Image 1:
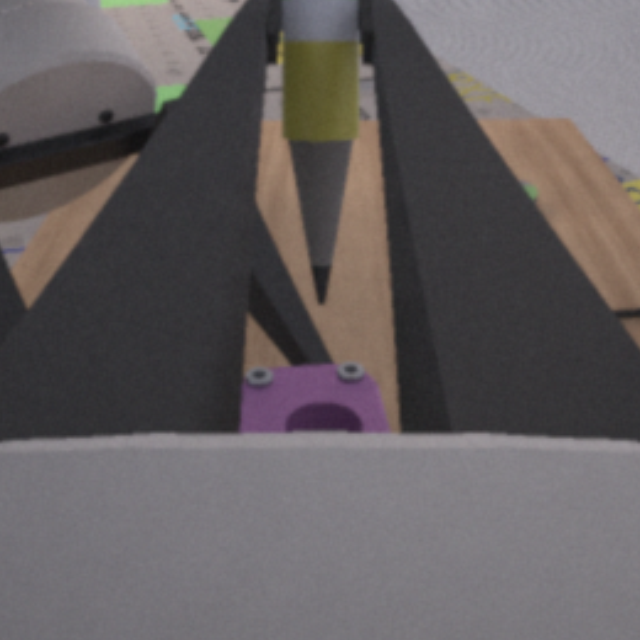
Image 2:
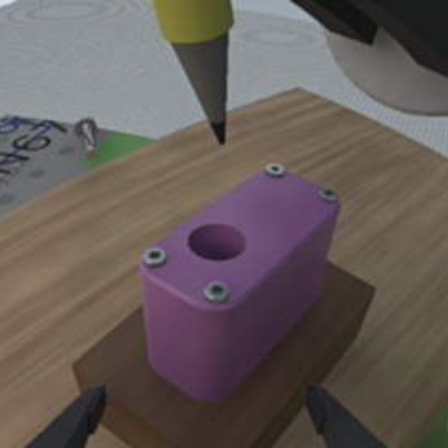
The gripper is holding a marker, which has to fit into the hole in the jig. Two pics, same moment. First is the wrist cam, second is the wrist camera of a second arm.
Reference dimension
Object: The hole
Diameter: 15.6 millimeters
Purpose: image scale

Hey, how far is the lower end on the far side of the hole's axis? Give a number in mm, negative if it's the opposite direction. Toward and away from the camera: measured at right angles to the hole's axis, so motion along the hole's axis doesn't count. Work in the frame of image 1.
+0.8
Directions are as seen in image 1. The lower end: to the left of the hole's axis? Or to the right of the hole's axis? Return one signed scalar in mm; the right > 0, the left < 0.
-0.4
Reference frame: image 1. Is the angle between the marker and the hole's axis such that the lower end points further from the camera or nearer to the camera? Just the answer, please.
nearer
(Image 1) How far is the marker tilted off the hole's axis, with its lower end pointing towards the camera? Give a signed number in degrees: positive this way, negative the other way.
+17
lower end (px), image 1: [321, 303]
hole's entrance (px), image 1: [323, 426]
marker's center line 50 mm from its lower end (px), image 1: [320, 26]
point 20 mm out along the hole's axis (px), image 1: [323, 349]
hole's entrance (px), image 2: [217, 241]
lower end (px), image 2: [222, 143]
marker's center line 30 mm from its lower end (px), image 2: [197, 28]
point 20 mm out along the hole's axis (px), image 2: [220, 177]
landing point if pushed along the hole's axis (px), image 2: [216, 243]
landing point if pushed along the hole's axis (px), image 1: [321, 424]
